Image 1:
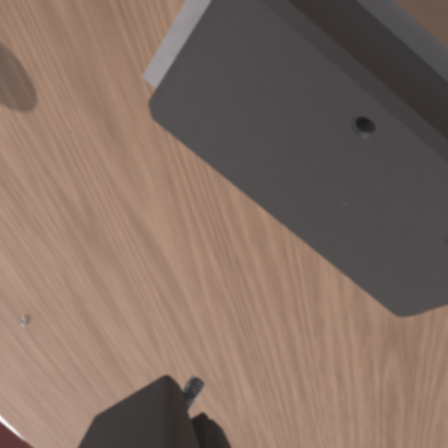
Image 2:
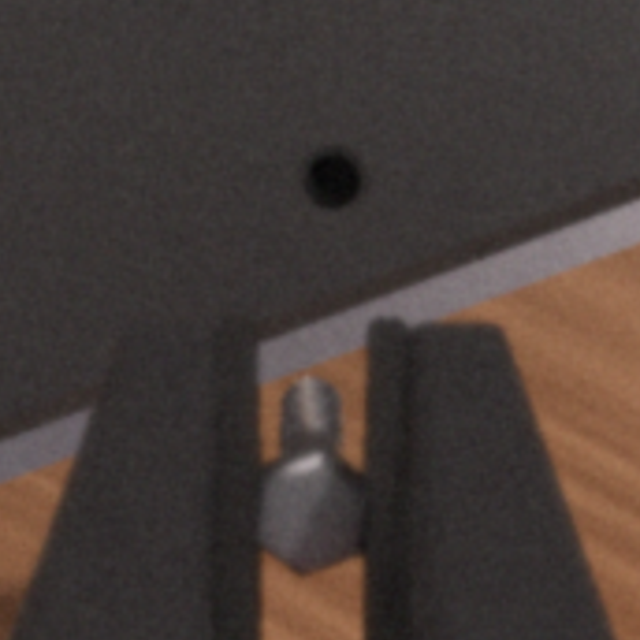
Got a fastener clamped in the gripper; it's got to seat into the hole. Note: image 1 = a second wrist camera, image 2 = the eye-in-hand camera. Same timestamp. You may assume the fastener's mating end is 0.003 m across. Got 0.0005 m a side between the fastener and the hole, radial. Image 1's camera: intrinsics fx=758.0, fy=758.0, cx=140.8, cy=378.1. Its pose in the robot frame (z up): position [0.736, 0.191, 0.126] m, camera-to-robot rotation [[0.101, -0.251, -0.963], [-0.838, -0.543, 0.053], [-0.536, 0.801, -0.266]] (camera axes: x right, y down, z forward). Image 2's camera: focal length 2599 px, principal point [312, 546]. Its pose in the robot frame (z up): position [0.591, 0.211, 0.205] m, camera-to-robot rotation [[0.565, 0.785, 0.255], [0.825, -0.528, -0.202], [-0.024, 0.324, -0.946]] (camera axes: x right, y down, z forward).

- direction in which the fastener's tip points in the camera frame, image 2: [0.00, -0.32, 0.95]
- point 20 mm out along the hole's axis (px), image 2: [326, 247]
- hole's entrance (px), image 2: [331, 183]
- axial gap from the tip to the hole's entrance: 58.1 mm
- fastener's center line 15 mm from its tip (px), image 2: [311, 505]
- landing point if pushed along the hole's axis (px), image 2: [332, 173]
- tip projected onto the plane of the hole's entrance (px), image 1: [360, 128]
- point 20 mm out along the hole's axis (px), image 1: [311, 208]
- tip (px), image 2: [311, 406]
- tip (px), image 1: [198, 380]
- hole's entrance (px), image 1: [363, 127]
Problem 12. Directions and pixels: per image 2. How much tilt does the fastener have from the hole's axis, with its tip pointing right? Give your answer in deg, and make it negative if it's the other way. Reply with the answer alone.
-1
